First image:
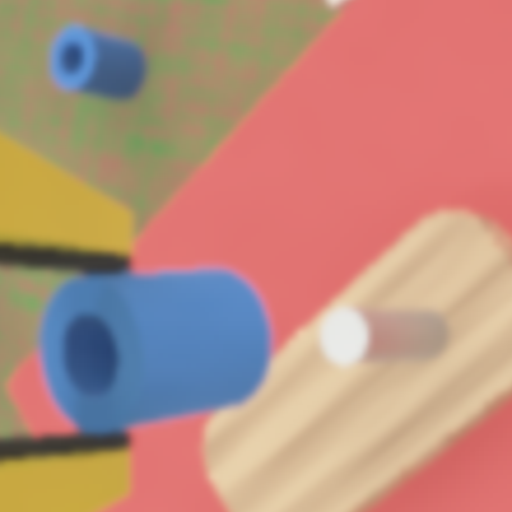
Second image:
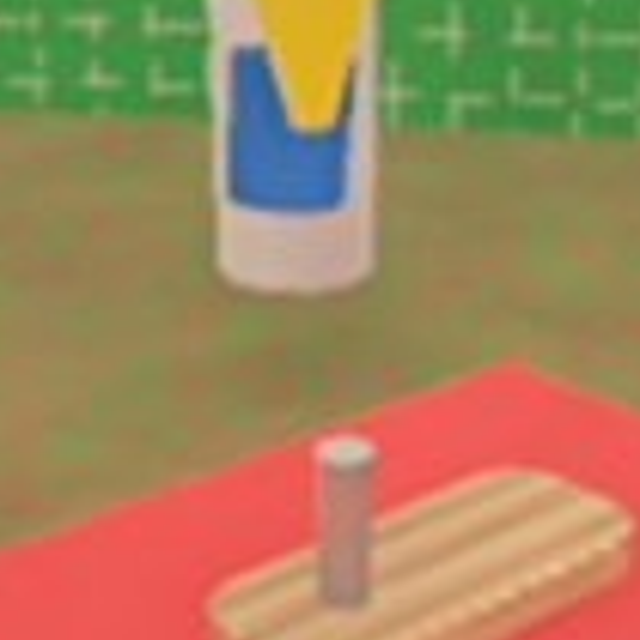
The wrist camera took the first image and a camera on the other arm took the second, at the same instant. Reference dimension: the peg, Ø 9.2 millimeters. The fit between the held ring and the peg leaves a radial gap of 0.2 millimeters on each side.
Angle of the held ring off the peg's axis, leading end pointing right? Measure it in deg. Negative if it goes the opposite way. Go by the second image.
-4

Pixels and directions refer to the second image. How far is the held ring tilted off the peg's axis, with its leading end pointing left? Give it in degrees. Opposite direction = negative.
4

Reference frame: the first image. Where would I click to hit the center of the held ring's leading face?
(220, 338)

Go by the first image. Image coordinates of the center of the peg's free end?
(343, 336)

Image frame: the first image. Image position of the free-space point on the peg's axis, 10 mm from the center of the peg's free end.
(308, 337)

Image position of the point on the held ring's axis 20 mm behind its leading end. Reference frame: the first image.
(99, 354)

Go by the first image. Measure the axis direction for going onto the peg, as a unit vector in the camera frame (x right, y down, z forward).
[0.56, -0.02, 0.83]

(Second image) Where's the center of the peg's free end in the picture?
(345, 450)

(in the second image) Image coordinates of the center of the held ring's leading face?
(284, 199)

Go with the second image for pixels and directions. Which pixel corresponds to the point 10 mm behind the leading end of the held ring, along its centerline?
(288, 132)

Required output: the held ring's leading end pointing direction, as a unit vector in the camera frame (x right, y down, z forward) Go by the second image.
[-0.06, 0.92, 0.39]

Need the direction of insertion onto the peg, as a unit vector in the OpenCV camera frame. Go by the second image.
[0.01, 0.88, 0.47]

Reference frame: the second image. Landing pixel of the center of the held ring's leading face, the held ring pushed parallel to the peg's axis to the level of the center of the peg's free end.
(288, 453)

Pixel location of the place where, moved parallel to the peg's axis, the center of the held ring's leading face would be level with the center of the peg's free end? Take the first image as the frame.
(391, 334)
